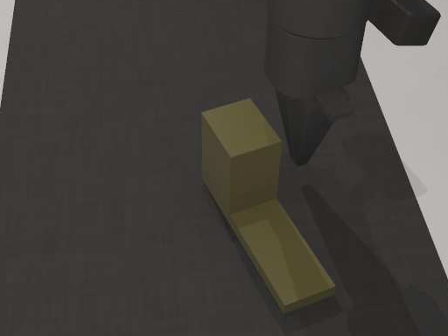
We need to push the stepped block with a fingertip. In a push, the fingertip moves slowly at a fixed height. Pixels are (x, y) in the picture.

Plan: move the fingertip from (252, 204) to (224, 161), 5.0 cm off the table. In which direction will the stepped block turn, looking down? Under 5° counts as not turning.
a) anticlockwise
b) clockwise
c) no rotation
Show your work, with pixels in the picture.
In the picture, it goes mostly up.
The center of mass is at (247, 179). Projected to the push's height, it's at (248, 155).
The push's line passes left of the center of mass.
Pushing up, left of the center of mass, turns it clockwise.
Answer: b
